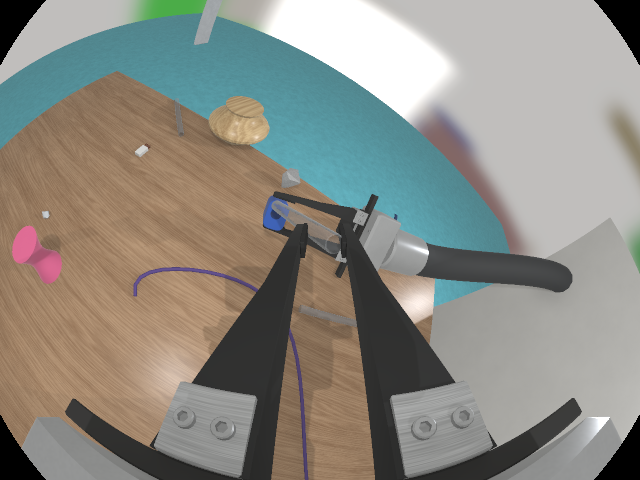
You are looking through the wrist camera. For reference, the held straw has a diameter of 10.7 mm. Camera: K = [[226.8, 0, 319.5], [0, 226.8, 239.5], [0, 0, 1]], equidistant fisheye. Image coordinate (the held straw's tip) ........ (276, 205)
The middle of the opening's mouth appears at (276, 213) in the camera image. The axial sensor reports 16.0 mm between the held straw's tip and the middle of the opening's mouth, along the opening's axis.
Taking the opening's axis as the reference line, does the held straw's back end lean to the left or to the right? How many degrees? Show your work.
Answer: Tip at (276, 205)
50 mm back along its center line: (290, 214)
If it were straight, that would be at (280, 220)
The difference has a component of 10.5 px to the right
At about 1.23 px/mm, that's 10.5 / 1.23 = 8.5 mm
Its back end leans asin(8.5 / 50) = 10° that way, so its tip points to the left
So: 10 degrees right

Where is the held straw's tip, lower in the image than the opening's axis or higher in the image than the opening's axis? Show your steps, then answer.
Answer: Tip at (276, 205), opening at (276, 213)
Gap along the axis ≈ 16.0 mm
Pushed straight in, it lands at (275, 202)
Its miss has a component of 11.6 px toward the top of the picture
Scale that way ≈ 0.89 px/mm
Offset = 11.6 / 0.89 = 13.0 mm
So: higher

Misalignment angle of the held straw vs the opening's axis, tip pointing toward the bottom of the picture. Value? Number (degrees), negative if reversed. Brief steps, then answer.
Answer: Tip at (276, 205)
50 mm back along its center line: (290, 214)
If it were straight, that would be at (280, 220)
The difference has a component of 4.2 px toward the top of the picture
At about 1.19 px/mm, that's 4.2 / 1.19 = 3.5 mm
Its back end leans asin(3.5 / 50) = 4° that way, so its tip points toward the bottom of the picture
So: 4
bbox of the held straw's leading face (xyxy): [271, 200, 281, 210]
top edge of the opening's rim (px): (275, 208)
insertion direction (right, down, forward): [-0.24, -0.37, 0.90]
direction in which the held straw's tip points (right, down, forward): [-0.40, -0.29, 0.87]
